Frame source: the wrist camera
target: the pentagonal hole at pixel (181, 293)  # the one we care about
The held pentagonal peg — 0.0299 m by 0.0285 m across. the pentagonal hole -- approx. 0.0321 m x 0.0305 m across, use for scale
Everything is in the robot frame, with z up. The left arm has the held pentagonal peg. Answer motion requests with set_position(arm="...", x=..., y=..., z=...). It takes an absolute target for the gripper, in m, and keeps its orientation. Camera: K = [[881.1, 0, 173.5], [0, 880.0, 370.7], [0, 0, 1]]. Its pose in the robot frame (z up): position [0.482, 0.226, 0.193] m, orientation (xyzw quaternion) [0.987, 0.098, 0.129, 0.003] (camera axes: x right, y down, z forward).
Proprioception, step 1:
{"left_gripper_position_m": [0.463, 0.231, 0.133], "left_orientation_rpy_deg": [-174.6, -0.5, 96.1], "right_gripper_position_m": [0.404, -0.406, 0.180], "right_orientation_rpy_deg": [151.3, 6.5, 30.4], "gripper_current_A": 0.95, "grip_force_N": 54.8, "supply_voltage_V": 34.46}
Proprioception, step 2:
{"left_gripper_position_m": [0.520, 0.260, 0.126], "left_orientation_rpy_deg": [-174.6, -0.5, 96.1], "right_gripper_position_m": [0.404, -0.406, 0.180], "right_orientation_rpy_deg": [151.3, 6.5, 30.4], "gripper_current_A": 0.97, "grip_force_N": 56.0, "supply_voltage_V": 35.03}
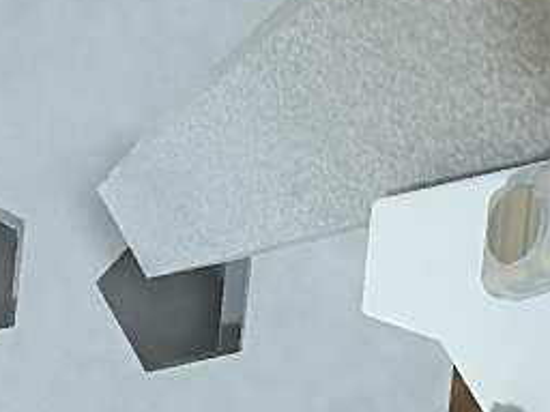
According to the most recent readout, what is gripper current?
0.97 A

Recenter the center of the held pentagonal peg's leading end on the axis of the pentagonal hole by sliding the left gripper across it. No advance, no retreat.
set_position(arm="left", x=0.526, y=0.244, z=0.126)

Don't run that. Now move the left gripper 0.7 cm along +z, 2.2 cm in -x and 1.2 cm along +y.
set_position(arm="left", x=0.498, y=0.272, z=0.133)

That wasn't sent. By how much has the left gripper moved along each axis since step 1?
[0.057, 0.029, -0.007]
